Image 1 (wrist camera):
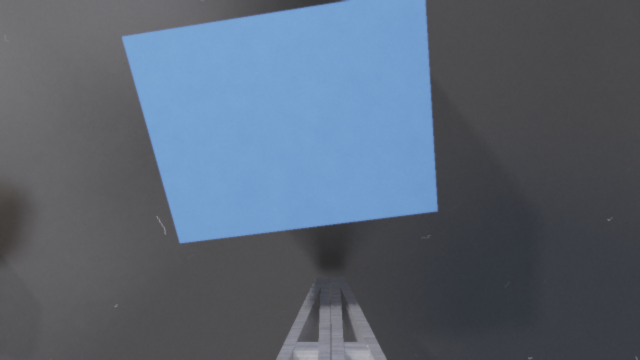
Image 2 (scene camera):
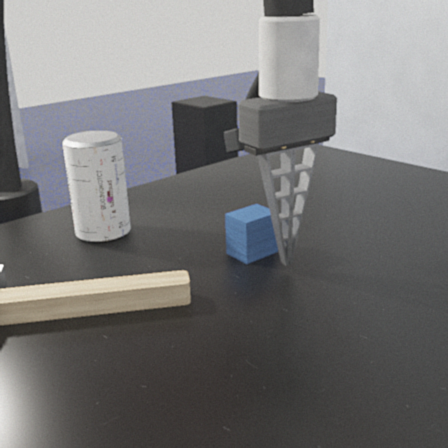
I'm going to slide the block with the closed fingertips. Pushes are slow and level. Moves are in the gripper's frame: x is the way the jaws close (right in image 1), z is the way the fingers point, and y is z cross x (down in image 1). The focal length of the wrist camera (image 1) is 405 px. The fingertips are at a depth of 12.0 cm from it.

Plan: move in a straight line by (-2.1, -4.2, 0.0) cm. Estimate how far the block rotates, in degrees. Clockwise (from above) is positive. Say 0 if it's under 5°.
16

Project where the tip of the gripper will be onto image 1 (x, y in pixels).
(250, 151)

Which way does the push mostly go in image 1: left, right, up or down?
up

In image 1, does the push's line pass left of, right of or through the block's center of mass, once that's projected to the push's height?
Left of it
